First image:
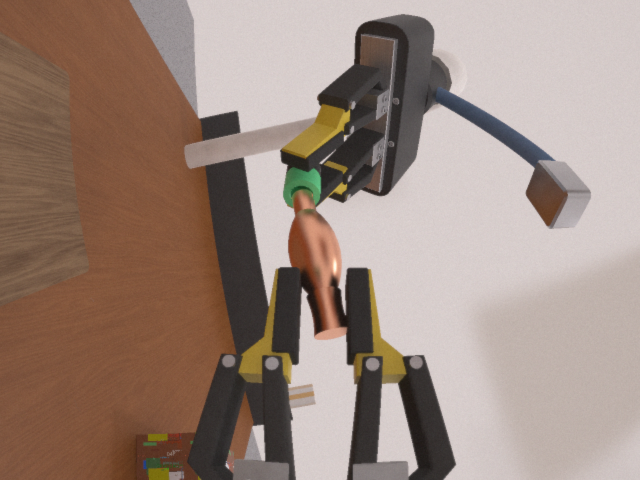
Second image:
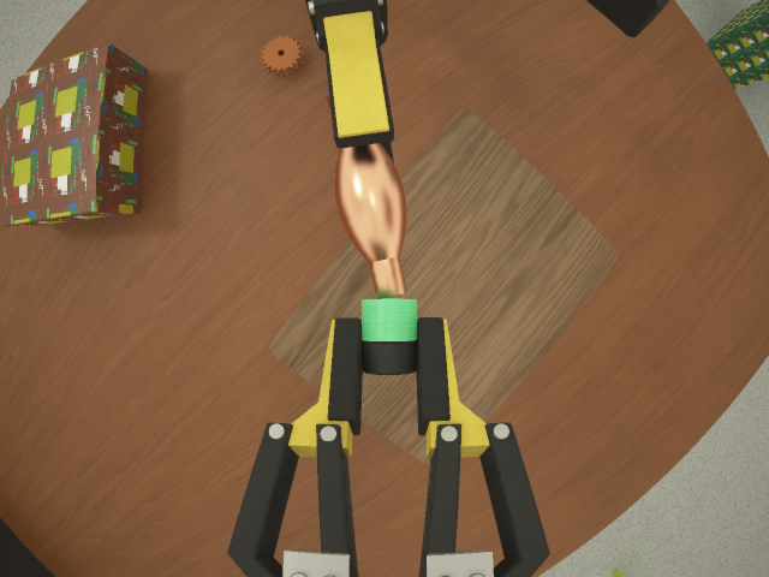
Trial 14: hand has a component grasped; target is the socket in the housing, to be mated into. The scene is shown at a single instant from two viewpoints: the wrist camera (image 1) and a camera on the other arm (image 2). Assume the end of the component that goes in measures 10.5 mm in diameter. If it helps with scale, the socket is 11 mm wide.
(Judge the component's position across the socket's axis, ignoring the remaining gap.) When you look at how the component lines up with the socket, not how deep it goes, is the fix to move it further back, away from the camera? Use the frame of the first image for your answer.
Yes
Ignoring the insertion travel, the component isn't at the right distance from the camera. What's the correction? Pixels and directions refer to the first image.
Move it farther from the camera.
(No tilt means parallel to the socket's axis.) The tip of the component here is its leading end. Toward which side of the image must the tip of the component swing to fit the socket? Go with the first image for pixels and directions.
Right
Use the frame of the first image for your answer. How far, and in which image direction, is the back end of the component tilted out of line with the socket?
13° to the right
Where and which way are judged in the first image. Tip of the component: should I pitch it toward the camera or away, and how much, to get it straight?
Away, 11°
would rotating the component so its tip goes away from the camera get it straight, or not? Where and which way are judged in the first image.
yes
